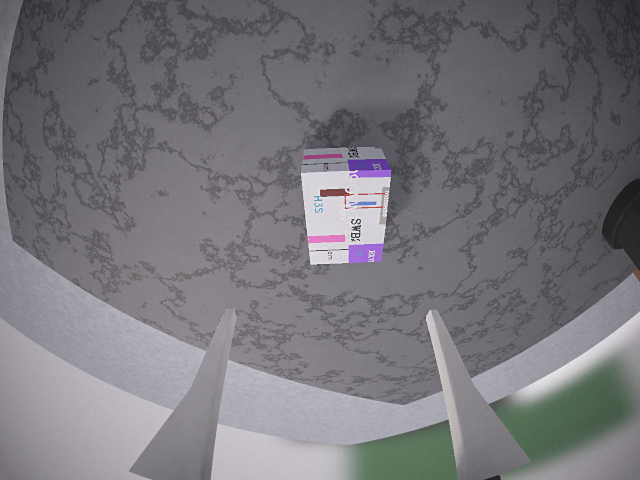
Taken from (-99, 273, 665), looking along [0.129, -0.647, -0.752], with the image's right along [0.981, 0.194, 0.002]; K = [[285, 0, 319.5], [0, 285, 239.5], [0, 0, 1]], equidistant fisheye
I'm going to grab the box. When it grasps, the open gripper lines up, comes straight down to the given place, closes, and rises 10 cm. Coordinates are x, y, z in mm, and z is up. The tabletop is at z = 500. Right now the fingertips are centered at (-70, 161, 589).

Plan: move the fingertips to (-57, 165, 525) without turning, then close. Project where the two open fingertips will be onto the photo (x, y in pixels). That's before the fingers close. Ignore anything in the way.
(274, 228) and (421, 231)

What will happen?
It's held firmly, and lifts cleanly.

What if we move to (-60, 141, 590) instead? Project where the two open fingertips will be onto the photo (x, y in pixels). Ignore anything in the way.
(253, 337) and (426, 337)

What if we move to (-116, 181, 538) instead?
(178, 206) and (344, 207)

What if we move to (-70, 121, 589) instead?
(238, 348) and (396, 350)

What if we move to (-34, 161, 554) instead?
(309, 270) and (461, 270)
